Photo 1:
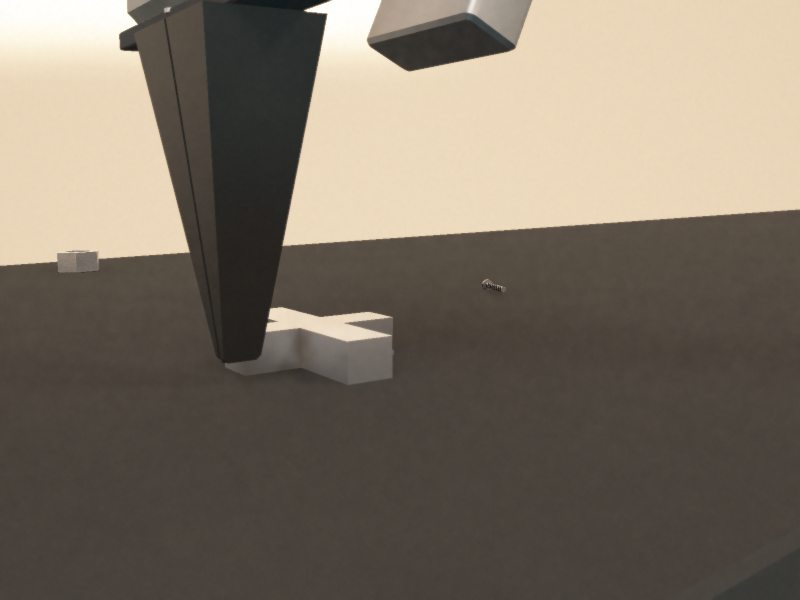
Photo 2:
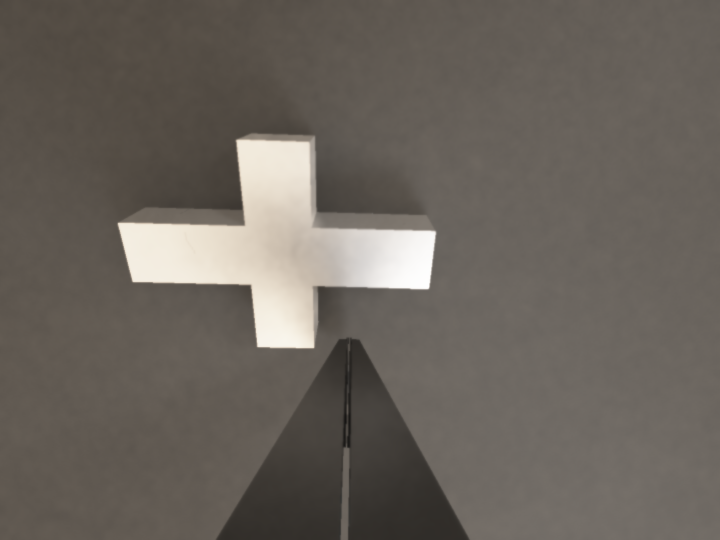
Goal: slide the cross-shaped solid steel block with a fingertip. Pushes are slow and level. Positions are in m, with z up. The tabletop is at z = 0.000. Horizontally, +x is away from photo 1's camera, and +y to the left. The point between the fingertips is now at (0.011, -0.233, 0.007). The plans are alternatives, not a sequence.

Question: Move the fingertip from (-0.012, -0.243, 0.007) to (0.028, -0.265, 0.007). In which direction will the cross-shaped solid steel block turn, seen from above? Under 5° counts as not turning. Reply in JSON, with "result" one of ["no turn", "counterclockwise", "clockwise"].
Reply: {"result": "counterclockwise"}

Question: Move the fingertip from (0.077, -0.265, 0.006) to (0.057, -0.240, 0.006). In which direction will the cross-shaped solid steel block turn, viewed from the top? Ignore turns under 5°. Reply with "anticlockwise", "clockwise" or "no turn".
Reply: anticlockwise

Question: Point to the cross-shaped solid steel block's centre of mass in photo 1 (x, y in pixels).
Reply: (311, 341)

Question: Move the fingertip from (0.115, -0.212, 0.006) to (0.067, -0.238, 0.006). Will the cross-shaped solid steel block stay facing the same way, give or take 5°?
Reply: Yes.

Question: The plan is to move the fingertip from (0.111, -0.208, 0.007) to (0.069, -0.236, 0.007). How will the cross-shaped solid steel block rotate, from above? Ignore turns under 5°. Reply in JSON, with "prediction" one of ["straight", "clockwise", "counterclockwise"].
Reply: {"prediction": "straight"}

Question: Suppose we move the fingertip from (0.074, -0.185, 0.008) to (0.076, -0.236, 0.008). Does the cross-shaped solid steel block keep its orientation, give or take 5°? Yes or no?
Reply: No

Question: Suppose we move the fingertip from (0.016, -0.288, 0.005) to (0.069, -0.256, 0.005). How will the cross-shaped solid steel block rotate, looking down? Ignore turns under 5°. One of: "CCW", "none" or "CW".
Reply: CCW

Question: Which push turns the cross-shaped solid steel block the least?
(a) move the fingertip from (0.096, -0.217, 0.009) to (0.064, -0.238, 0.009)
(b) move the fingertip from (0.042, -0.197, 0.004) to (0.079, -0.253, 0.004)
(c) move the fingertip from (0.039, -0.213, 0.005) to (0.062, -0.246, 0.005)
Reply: (a)

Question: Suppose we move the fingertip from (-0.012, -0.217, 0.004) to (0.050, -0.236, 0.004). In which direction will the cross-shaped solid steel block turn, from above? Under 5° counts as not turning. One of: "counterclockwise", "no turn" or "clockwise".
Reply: clockwise

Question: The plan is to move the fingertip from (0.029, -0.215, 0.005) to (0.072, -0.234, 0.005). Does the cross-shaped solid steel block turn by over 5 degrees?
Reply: Yes

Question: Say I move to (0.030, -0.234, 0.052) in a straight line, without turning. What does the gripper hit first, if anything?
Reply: Nothing
